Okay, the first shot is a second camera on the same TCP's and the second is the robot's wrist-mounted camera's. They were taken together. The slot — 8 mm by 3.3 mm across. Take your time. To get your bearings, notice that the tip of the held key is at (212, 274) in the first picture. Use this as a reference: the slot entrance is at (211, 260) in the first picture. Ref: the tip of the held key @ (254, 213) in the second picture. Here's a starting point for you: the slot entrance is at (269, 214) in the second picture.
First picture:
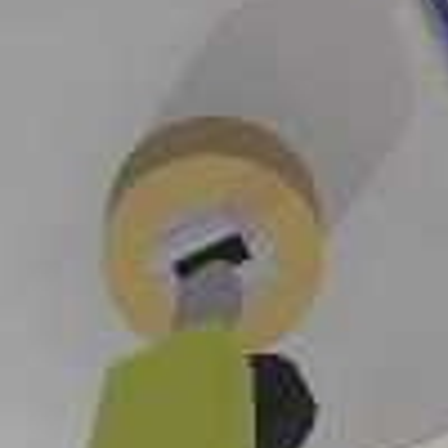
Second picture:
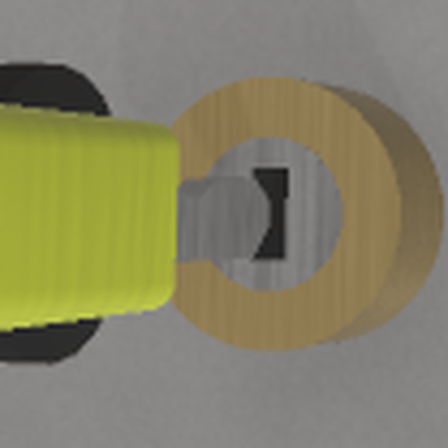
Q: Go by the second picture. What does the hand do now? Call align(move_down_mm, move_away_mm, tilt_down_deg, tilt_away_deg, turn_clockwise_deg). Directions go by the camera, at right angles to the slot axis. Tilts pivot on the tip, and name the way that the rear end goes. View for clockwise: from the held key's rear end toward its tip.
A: align(0.0, 0.1, 0, 0, 0)
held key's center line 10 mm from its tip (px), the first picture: (211, 314)
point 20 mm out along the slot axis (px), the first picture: (209, 342)
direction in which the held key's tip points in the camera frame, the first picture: [0.05, -0.45, 0.89]
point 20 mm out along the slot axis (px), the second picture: (164, 214)
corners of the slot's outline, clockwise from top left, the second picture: (252, 166), (288, 167), (285, 261), (249, 260)
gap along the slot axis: 3.4 mm
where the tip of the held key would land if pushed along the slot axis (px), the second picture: (270, 213)
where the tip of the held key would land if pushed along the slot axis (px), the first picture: (212, 261)
